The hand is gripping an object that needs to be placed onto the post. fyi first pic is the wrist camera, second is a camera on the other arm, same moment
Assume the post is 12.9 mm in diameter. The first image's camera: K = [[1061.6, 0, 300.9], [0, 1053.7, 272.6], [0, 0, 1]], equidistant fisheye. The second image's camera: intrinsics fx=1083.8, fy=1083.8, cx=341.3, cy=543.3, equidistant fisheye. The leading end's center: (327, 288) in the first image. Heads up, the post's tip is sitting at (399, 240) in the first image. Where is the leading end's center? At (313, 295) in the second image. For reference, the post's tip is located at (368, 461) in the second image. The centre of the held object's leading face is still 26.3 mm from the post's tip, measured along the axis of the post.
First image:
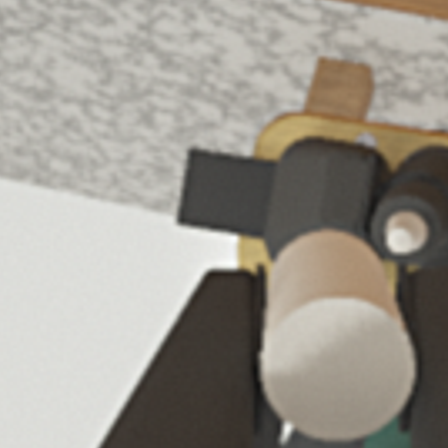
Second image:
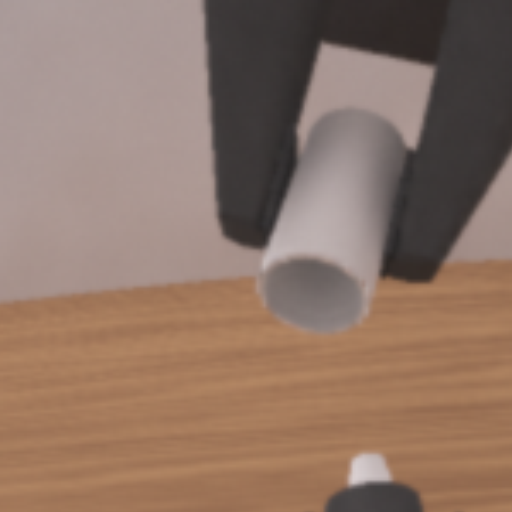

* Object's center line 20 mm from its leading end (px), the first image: (333, 332)
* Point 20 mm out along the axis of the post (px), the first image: (374, 277)
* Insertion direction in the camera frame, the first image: [0.26, -0.28, 0.92]
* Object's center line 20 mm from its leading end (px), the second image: (340, 201)
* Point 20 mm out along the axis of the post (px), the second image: (353, 332)
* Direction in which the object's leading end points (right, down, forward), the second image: [-0.19, 0.84, -0.51]
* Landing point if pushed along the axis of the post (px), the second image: (327, 462)
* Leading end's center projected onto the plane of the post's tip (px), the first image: (368, 238)
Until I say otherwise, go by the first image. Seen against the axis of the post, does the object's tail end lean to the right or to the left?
Right
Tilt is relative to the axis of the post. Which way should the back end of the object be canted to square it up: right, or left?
It should be canted left.
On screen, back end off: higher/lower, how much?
Higher, 3°
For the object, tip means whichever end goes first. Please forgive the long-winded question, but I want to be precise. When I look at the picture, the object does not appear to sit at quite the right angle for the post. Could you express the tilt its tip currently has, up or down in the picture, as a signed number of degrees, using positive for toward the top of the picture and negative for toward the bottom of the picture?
-3°
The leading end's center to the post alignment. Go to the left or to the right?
Right
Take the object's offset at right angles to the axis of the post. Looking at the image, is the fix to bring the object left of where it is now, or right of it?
The fix is to bring it right.
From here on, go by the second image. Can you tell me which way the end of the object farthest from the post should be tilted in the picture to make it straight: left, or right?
Left
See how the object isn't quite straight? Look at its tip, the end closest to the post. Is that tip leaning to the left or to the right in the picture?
Left
